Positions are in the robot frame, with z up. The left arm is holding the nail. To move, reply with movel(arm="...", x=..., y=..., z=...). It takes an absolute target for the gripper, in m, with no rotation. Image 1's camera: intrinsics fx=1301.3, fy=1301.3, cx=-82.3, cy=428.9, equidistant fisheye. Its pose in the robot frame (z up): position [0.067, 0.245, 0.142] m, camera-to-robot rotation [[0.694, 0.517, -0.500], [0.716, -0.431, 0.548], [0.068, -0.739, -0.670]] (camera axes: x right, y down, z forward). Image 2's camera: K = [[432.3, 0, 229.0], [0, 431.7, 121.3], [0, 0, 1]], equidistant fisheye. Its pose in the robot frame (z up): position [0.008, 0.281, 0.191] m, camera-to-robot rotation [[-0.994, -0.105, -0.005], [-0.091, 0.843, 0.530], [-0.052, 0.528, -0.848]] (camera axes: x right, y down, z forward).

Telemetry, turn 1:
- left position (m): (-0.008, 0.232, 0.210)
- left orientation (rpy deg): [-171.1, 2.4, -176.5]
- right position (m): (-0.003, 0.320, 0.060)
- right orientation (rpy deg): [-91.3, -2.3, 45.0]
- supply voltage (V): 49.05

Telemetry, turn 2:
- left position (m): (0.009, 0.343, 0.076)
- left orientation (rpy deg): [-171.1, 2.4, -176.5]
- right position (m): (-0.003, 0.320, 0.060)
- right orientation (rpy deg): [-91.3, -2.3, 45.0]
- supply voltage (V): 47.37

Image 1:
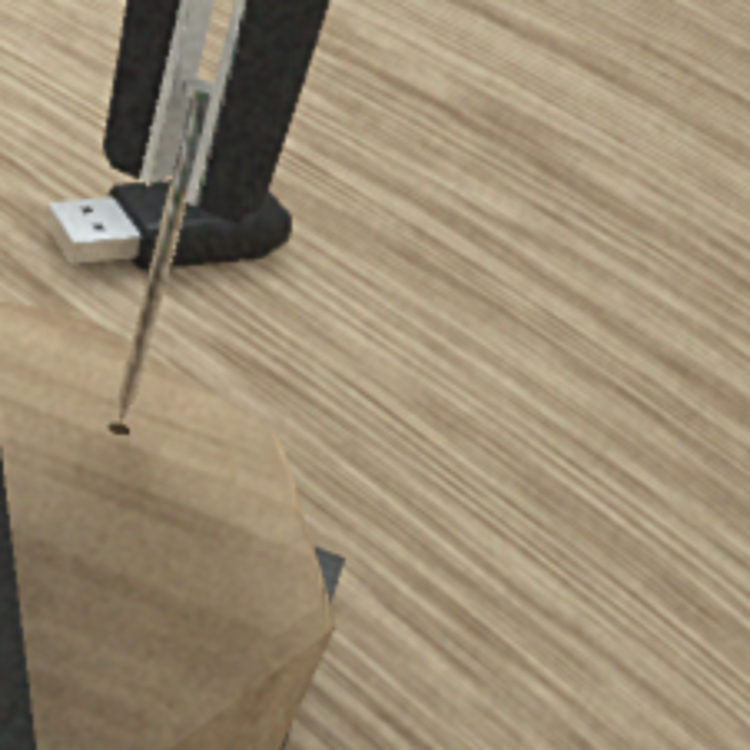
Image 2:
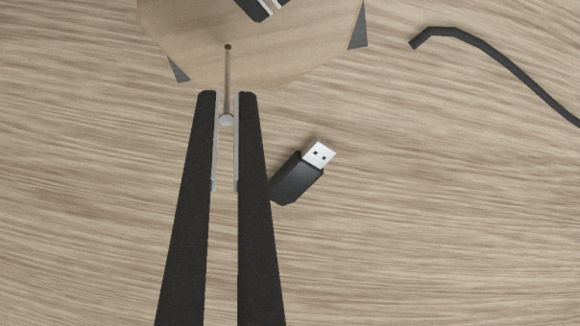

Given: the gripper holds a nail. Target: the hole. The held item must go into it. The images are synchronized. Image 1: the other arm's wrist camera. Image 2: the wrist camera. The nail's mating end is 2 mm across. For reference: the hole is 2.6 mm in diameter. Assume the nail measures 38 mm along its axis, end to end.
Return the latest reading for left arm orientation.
[-171.1, 2.4, -176.5]
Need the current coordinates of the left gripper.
(0.009, 0.343, 0.076)
